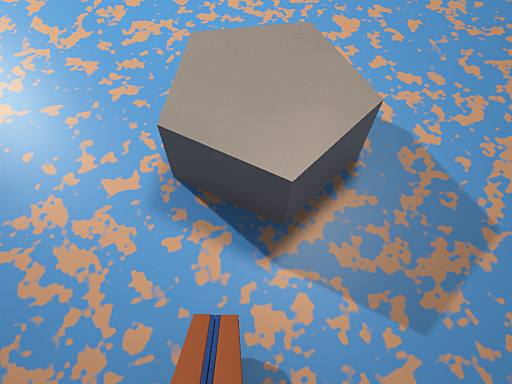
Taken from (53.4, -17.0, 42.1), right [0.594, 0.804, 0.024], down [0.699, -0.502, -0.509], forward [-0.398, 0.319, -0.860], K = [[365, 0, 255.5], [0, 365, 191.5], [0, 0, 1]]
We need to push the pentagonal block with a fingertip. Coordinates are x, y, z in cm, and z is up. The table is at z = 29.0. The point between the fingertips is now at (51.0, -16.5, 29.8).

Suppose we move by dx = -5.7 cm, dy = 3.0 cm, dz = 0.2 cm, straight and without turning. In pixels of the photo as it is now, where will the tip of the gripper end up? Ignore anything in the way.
(201, 161)

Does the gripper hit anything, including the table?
Yes
